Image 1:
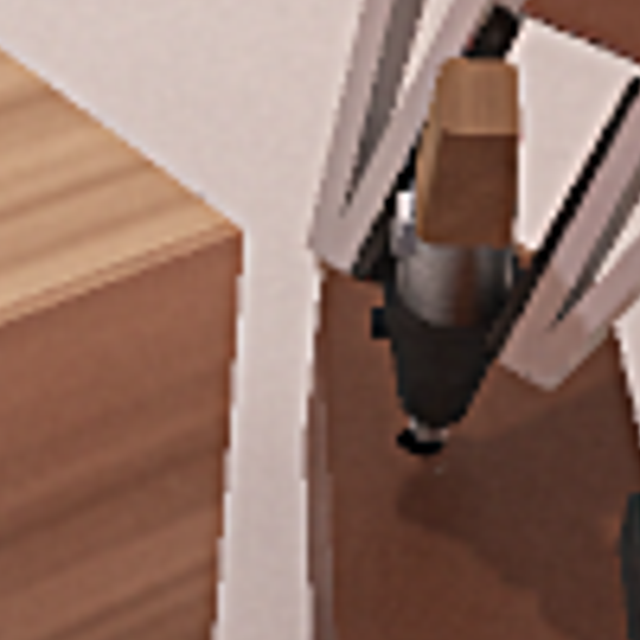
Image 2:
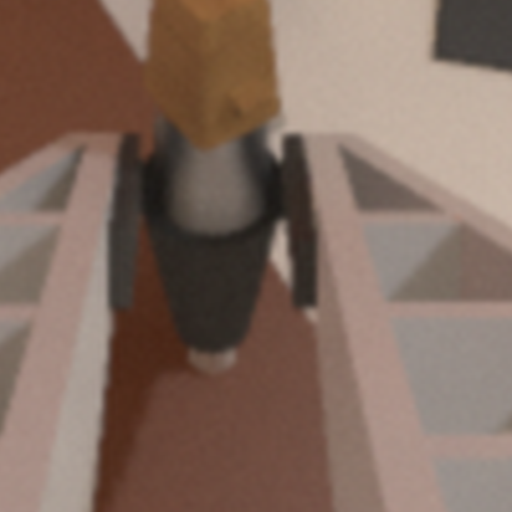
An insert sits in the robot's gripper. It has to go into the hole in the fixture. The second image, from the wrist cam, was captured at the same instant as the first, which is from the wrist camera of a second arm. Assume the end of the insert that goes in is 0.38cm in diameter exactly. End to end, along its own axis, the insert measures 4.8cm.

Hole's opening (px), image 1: (421, 441)
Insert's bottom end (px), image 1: (430, 425)
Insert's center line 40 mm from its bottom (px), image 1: (470, 161)
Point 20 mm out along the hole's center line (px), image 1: (447, 259)
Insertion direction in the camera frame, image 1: [-0.05, 0.77, 0.63]
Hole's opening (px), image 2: (210, 338)
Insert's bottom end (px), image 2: (212, 355)
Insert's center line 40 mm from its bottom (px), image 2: (211, 51)
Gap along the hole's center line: 0.8 mm
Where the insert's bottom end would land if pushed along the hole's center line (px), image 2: (211, 357)
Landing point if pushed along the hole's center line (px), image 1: (429, 431)
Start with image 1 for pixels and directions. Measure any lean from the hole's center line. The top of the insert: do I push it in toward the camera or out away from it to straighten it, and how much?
Out away from the camera, 22 degrees
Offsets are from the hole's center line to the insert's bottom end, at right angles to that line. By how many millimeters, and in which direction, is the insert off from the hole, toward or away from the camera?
1.5 mm away from the camera
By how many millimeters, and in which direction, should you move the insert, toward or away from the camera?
1.5 mm toward the camera
